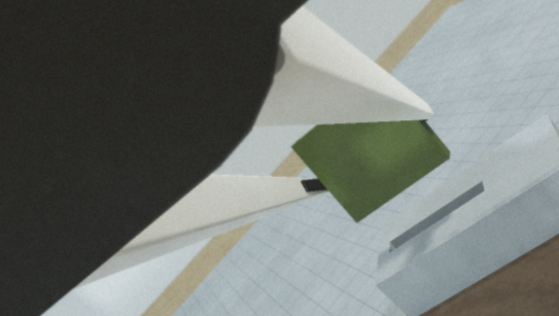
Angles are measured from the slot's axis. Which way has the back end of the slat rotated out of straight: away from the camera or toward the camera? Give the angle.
Away from the camera, 9°
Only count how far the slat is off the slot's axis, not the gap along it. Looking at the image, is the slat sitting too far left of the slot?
Yes
